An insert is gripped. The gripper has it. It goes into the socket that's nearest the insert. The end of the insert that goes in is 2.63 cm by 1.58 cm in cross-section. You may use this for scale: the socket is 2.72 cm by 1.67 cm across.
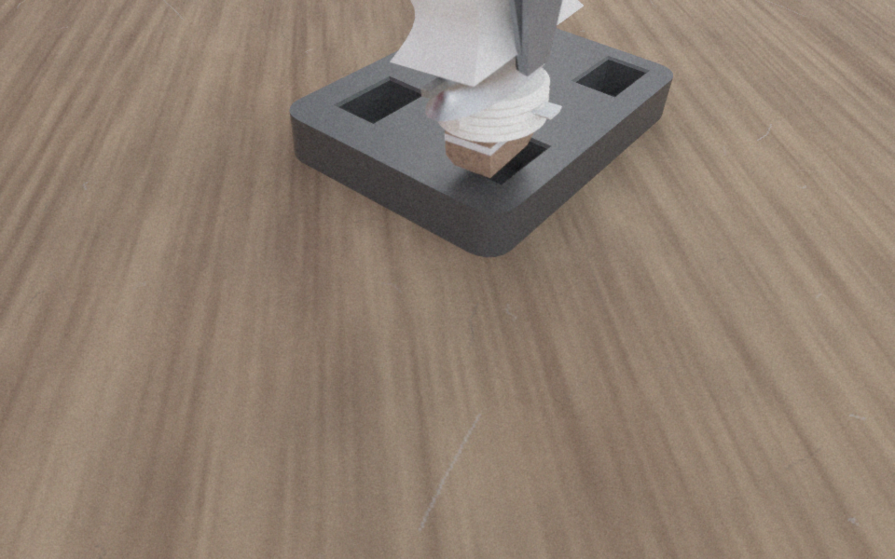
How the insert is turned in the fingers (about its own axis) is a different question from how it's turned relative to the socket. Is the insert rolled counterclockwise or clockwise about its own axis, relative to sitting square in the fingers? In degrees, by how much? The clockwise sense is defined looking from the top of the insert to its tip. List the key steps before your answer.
Across its tip, its midline runs from (473, 148) to (509, 161)
Square in the fingers, that would run from (476, 147) to (506, 162)
So it's rolled about 12° counterclockwise
Answer: 12° counterclockwise
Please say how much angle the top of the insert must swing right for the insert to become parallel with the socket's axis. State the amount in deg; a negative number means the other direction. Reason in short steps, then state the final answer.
Tip at (491, 154)
30 mm back along its center line: (492, 63)
If it were straight, that would be at (500, 64)
The difference has a component of 8.6 px left
At about 3.55 px/mm, that's 8.6 / 3.55 = 2.4 mm
Its top leans asin(2.4 / 30) = 5° that way, so its tip points right
Answer: 5
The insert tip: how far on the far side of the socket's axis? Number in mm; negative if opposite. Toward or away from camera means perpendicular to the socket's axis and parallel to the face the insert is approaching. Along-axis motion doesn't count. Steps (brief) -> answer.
Tip at (491, 154), socket at (503, 153)
Gap along the axis ≈ 3.6 mm
Pushed straight in, it lands at (490, 164)
Its miss has a component of 12.1 px closer to the camera
Scale that way ≈ 1.74 px/mm
Offset = 12.1 / 1.74 = 7.0 mm
Answer: -7.0
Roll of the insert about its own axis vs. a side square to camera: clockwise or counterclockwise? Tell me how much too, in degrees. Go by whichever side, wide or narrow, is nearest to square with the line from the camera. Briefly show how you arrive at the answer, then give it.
Across its tip, its midline runs from (473, 148) to (509, 161)
Square to the camera, that would run from (470, 154) to (512, 154)
So it's rolled about 32° clockwise
Answer: 32° clockwise
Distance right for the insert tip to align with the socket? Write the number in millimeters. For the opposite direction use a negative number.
3.7
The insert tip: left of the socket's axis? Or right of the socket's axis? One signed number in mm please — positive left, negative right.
3.7
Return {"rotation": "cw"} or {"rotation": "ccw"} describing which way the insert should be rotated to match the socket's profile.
{"rotation": "cw"}
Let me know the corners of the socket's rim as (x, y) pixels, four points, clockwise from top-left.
(457, 161), (505, 128), (547, 146), (500, 182)
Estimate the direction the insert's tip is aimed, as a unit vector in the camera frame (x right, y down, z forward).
[0.03, 0.73, 0.68]
